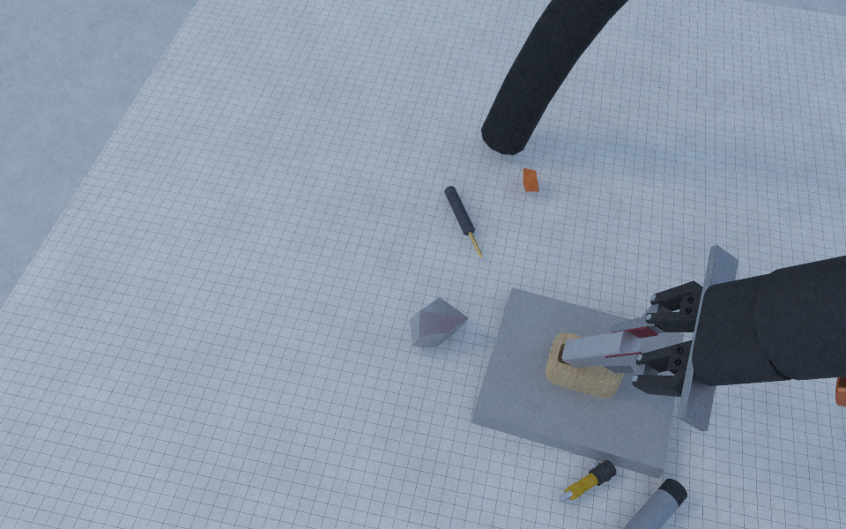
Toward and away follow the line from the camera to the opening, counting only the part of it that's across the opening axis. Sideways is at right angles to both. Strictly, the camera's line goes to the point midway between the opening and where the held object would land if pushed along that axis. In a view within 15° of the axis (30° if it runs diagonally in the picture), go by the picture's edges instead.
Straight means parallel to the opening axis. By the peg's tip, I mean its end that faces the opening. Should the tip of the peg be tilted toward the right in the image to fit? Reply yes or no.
yes
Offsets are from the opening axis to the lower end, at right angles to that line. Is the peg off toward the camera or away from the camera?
toward the camera
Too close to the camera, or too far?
Too close.
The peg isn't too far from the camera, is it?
No, it isn't.
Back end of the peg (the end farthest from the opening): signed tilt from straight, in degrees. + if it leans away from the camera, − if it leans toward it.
-11°
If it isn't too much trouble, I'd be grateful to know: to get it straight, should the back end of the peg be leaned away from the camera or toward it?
Away
